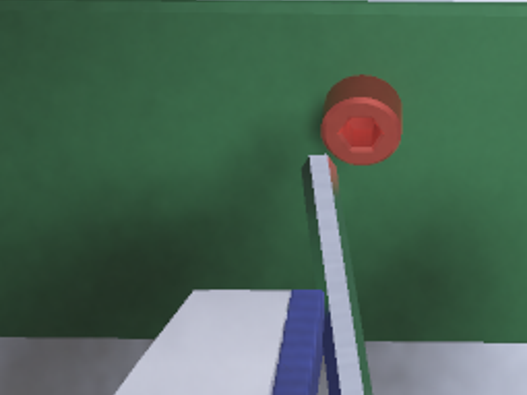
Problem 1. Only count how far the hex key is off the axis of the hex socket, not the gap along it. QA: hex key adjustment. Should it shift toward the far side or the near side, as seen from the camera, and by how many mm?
Far side, 3.9 mm
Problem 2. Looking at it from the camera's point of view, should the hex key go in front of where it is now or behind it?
behind
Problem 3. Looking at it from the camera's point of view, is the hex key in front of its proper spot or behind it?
front
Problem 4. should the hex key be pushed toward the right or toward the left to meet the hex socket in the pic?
toward the right
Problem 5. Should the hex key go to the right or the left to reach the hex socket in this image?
The right
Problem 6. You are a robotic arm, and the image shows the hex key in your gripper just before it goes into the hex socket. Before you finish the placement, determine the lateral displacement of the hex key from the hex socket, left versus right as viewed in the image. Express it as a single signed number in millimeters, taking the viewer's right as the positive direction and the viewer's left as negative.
-3.6 mm
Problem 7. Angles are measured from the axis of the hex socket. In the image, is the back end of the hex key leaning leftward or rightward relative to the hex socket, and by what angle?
Rightward, 8°
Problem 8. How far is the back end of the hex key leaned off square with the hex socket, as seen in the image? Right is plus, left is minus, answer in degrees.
8°
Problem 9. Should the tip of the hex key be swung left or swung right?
It should be swung right.
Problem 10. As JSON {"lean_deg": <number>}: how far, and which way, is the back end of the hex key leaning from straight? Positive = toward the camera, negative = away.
{"lean_deg": 2}
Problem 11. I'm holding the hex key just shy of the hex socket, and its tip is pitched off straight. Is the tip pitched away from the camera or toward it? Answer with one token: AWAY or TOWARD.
AWAY
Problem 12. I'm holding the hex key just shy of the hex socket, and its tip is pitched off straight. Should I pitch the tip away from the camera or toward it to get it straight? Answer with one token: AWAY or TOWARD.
TOWARD
